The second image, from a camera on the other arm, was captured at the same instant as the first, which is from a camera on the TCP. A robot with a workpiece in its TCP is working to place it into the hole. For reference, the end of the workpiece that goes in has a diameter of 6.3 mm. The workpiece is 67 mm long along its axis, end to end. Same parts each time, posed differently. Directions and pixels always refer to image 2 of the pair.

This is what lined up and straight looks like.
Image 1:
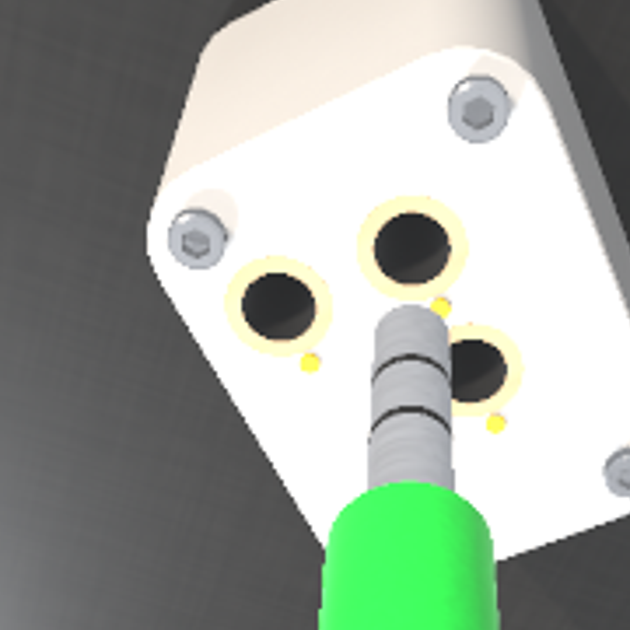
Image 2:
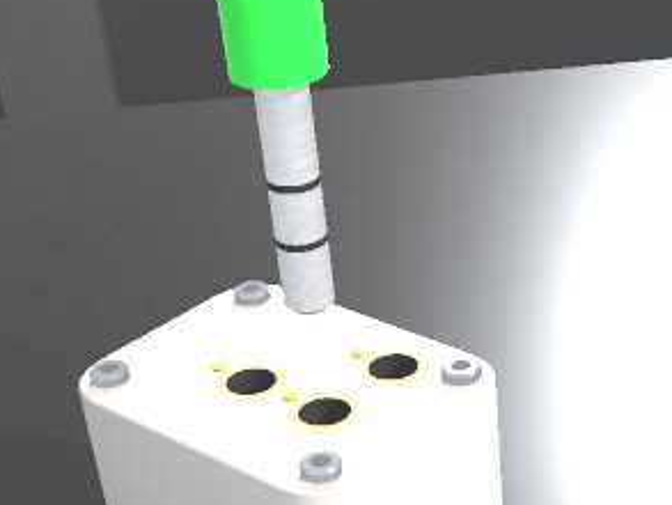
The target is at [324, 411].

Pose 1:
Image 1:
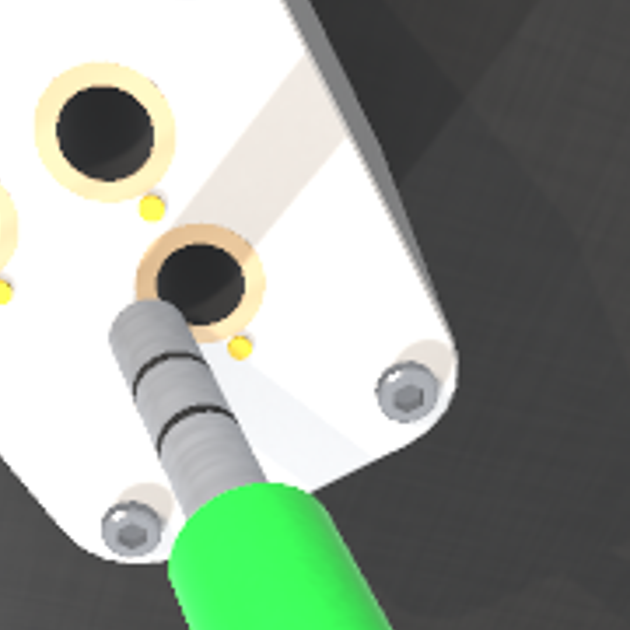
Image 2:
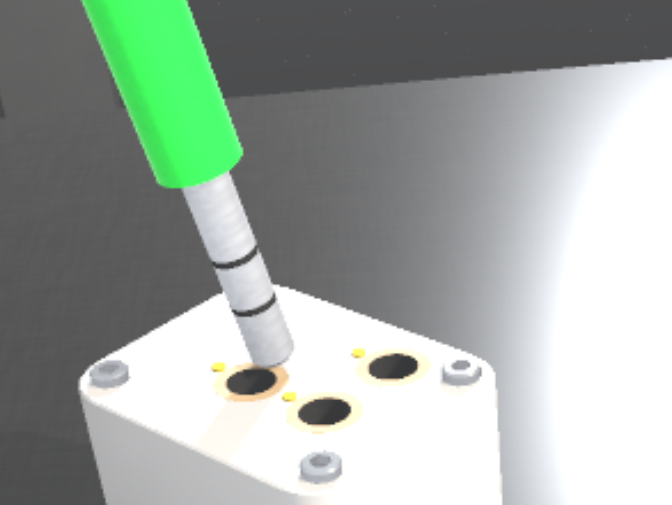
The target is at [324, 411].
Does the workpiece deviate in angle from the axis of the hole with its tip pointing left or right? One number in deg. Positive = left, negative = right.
-11
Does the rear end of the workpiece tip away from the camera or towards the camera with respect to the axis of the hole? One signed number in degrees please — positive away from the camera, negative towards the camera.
-2
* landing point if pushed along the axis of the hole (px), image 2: [276, 362]
